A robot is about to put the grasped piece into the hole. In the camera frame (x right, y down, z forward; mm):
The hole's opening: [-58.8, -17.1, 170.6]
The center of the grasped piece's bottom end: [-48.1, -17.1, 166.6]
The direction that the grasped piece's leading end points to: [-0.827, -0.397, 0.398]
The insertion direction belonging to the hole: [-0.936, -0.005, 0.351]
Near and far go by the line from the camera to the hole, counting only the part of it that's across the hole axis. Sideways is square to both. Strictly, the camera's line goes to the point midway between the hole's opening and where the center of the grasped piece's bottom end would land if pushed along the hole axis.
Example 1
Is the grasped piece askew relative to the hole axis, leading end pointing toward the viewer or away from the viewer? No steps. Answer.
away

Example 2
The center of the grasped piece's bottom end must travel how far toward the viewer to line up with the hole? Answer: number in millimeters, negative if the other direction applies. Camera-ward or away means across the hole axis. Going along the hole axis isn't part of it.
0.0

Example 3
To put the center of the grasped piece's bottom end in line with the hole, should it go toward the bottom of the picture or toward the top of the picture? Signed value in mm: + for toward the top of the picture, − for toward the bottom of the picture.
-0.1

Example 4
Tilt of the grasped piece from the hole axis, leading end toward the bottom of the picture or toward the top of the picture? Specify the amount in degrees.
up, 22 degrees
